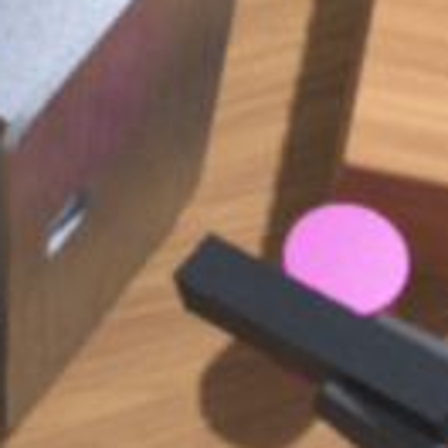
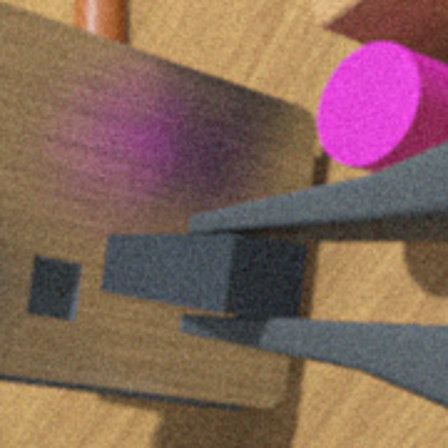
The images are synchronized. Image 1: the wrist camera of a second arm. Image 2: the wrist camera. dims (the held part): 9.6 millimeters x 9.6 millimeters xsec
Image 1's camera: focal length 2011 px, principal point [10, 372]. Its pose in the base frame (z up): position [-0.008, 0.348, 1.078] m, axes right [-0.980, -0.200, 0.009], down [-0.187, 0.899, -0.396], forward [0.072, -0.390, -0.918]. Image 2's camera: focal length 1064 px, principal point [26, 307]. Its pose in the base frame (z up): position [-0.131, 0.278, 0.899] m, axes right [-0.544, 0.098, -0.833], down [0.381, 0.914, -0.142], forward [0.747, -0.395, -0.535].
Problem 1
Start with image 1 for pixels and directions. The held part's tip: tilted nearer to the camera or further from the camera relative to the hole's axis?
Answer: Further
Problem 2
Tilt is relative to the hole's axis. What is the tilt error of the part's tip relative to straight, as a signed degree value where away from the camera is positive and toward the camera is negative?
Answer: +19°
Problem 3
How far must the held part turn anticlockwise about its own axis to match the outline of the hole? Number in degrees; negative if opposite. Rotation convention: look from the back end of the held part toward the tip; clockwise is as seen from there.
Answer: -2
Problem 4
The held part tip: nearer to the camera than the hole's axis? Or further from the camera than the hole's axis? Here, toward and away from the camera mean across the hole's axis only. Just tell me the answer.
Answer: Further
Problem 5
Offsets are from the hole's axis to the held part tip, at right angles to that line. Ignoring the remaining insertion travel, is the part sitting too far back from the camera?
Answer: Yes.
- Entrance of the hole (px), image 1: [69, 217]
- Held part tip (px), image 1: [196, 270]
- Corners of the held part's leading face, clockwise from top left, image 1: [209, 231], [221, 266], [184, 309], [171, 274]
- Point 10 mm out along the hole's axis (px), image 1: [120, 250]
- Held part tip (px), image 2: [131, 266]
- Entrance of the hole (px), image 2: [54, 288]
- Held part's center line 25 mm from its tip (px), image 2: [187, 271]
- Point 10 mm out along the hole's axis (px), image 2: [86, 289]
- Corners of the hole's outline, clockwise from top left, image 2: [34, 254], [82, 264], [75, 322], [26, 313]
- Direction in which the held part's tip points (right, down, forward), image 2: [-0.22, -0.07, 0.97]
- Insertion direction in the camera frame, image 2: [-0.54, -0.03, 0.84]
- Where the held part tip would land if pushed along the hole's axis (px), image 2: [57, 266]
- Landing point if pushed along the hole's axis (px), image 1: [84, 198]
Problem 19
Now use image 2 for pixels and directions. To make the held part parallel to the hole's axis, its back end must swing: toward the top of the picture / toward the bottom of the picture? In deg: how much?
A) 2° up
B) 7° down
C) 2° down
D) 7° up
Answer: A
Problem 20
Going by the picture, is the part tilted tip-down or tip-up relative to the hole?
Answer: tip-up
